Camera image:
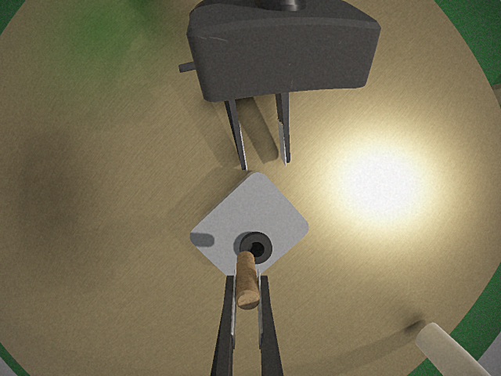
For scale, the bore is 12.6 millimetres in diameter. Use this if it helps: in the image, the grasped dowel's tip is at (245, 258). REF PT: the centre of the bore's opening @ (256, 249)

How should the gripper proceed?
Move the grasped dowel 8 mm right and 5 mm away from the camera. Then slide it straight in.
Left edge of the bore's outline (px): (247, 250)
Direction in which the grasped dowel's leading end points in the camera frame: [-0.03, -0.11, 0.99]
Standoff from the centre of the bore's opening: 24 mm
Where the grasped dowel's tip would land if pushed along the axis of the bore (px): (244, 245)
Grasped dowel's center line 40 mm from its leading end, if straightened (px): (247, 290)
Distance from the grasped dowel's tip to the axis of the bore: 9 mm
